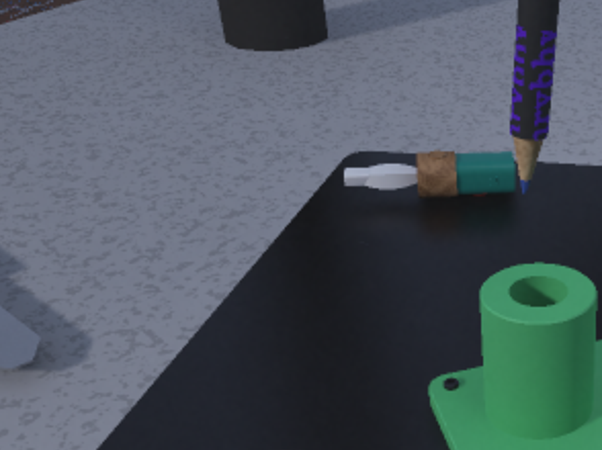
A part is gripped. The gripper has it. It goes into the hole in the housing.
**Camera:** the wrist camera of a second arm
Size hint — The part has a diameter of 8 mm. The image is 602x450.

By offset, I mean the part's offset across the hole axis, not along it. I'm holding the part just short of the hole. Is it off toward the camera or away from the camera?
It's off away from the camera.
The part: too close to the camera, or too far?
Too far
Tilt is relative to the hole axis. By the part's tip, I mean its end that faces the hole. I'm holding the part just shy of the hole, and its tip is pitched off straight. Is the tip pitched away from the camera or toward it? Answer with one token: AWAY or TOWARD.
TOWARD
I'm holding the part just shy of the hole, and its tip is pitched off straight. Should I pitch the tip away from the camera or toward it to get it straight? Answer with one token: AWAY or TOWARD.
AWAY
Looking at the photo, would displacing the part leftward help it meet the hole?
No
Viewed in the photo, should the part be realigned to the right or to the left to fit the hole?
Right
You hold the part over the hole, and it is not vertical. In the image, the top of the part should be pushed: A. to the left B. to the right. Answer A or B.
A
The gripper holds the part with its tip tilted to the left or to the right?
The tip is tilted to the left.
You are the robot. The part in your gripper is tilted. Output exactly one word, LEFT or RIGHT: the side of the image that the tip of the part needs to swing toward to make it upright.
RIGHT
